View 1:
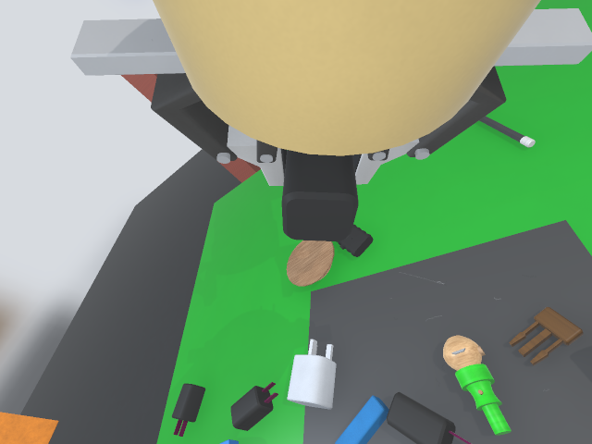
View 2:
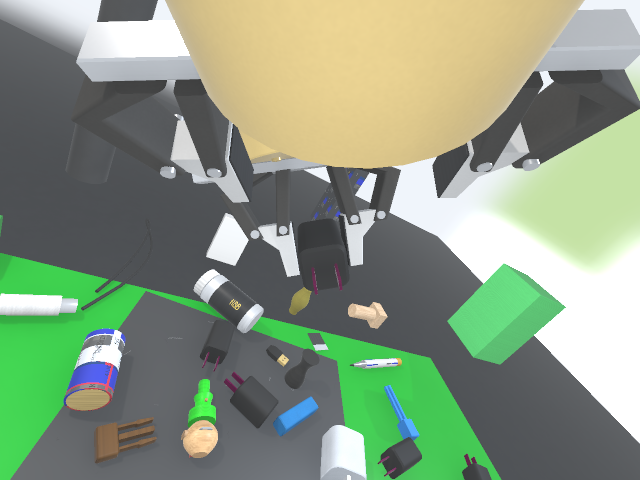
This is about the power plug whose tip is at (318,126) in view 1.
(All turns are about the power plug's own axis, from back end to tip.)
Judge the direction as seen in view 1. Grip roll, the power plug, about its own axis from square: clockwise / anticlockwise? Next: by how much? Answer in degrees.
2 degrees clockwise

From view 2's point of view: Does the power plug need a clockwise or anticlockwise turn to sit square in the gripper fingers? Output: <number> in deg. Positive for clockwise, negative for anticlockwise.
2
